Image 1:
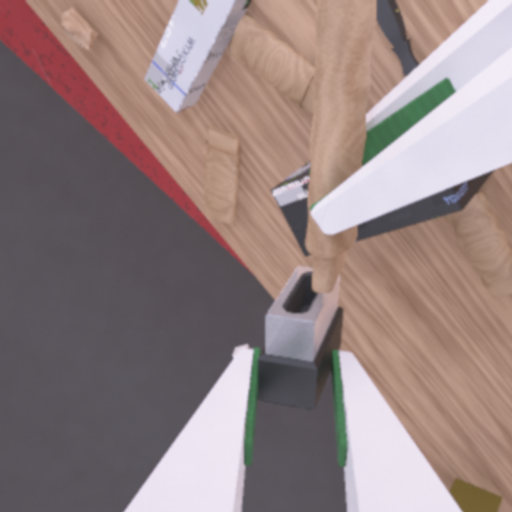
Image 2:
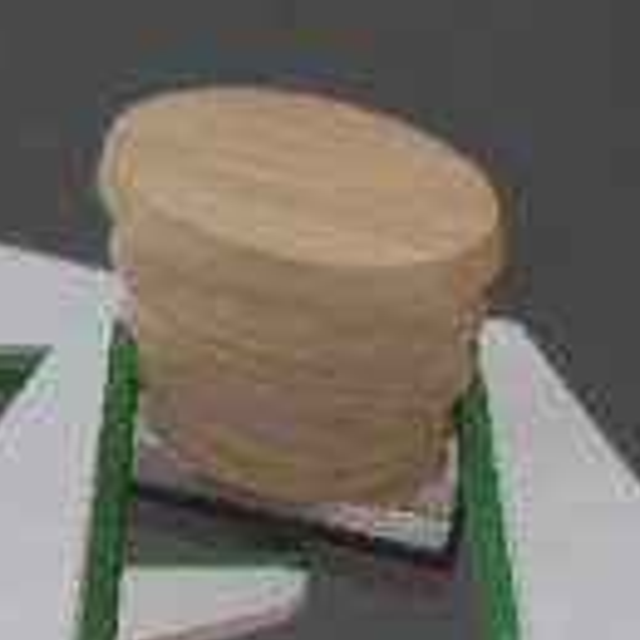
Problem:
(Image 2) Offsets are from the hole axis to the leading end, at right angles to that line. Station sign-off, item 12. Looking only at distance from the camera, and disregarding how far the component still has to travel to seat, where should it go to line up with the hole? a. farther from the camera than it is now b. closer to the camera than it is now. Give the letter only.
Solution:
a
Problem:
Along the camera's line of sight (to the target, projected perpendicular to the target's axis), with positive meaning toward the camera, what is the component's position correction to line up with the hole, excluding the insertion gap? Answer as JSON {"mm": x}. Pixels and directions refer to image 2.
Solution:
{"mm": -6}
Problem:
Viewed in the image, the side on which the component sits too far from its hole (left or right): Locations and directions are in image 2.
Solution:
Left
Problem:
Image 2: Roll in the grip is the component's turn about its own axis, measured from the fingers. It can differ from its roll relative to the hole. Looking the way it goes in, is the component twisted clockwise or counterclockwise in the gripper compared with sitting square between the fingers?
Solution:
It's twisted clockwise in the gripper.
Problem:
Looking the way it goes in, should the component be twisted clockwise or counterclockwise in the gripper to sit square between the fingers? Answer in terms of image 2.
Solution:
It should be twisted counterclockwise in the gripper.
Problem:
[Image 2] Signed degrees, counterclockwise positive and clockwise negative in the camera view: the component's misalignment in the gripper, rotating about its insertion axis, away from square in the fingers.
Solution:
-13°
